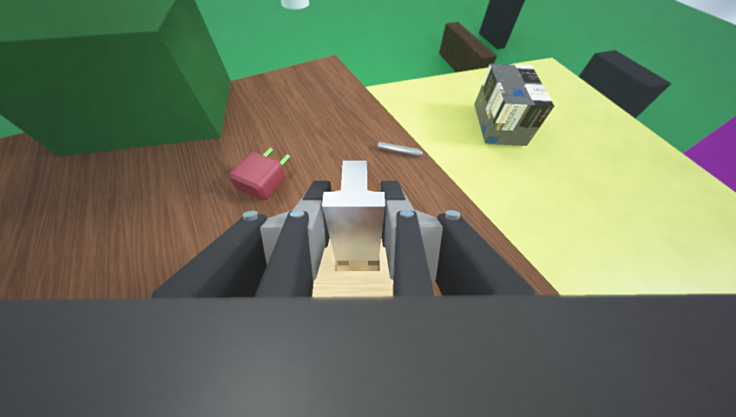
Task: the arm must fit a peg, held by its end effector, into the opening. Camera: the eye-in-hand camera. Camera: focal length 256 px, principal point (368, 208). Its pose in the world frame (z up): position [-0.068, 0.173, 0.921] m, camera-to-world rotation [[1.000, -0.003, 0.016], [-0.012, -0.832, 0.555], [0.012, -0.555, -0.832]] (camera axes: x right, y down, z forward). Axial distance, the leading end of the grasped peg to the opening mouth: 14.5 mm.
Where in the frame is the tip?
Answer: (357, 241)
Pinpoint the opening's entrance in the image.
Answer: (357, 250)
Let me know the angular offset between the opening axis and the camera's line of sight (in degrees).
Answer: 25 degrees
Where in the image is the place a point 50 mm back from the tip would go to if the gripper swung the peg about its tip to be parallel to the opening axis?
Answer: (354, 186)
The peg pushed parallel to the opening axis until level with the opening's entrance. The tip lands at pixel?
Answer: (357, 251)
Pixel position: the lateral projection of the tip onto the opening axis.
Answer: (357, 239)
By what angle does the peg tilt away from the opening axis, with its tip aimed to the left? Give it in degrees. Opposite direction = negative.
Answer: 0
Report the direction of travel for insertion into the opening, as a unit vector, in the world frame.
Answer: [0.00, 0.00, -1.00]
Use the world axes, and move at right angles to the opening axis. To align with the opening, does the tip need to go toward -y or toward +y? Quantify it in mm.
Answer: +y, 1.0 mm
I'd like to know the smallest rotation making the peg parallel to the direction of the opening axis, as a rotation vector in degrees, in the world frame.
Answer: [0, 0, 0]
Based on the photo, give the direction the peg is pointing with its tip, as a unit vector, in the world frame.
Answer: [0.00, -0.01, -1.00]
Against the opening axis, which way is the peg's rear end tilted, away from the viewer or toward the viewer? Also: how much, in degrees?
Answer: 0 degrees
